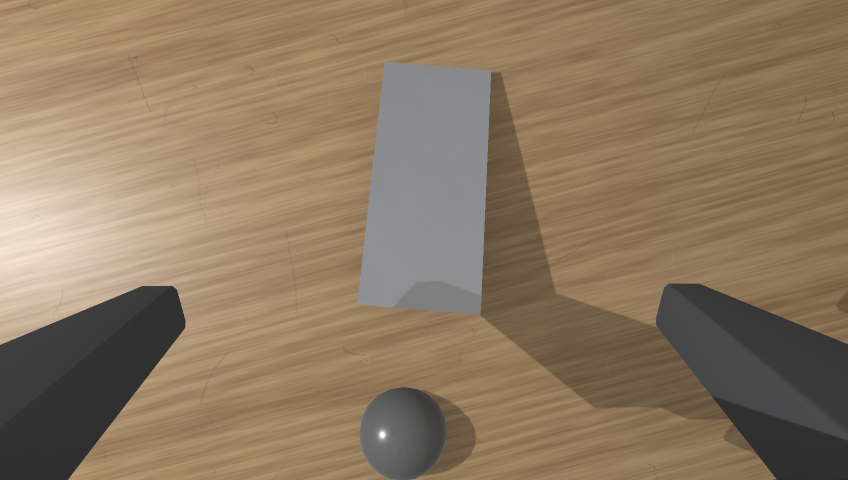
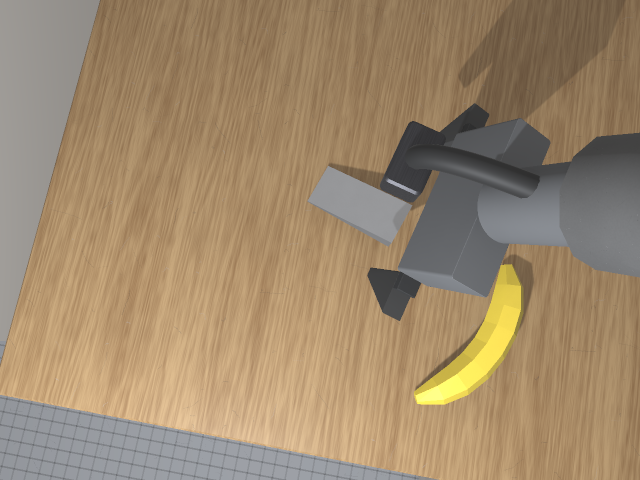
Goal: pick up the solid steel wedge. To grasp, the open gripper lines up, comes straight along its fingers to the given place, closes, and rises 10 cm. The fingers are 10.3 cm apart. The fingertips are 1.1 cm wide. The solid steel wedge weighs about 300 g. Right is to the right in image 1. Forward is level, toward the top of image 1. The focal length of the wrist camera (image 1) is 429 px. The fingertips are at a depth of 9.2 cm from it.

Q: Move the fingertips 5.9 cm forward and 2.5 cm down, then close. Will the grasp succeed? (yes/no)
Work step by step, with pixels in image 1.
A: Open fingertips: (235, 80) and (607, 79)
Their height above the table: 3.4 cm
Way in: clear.
Between the pads: nothing. They close 2.9 cm short of it.
Answer: no
